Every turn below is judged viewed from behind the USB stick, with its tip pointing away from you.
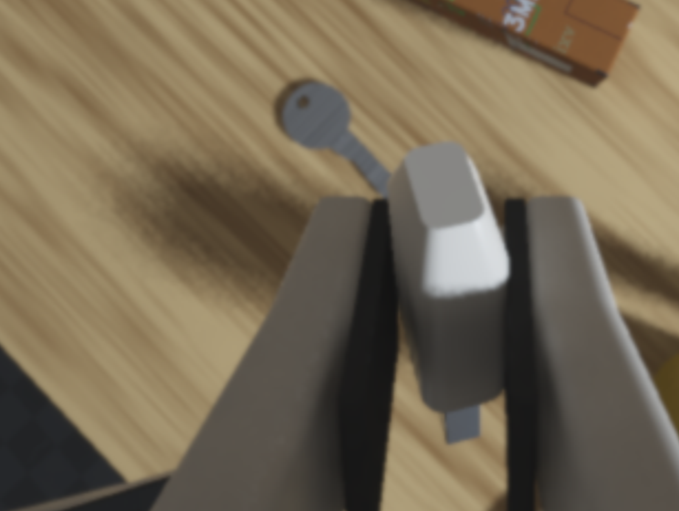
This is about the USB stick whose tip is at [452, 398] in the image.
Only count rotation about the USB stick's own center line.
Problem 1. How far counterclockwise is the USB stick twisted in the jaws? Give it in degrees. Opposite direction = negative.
+15.8
